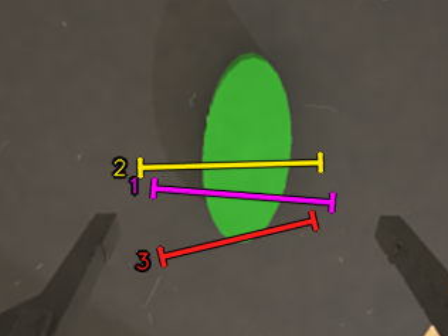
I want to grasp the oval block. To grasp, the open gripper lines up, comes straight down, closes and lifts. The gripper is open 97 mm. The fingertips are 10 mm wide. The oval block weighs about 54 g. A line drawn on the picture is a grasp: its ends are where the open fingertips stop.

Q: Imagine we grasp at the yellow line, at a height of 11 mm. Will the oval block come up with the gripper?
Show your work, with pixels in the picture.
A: Open fingertips: [140, 167] and [320, 162]
Way in: clear.
The fingers overlap it by 6 mm from their tips.
Width at the pads: 45 mm
Once gripped, the pads press on it head-on.
Weight: about 54 g
Center of mass: [245, 156], 3 mm horizontally from the middle of where it's gripped
The pads can hold that.
Answer: Yes.
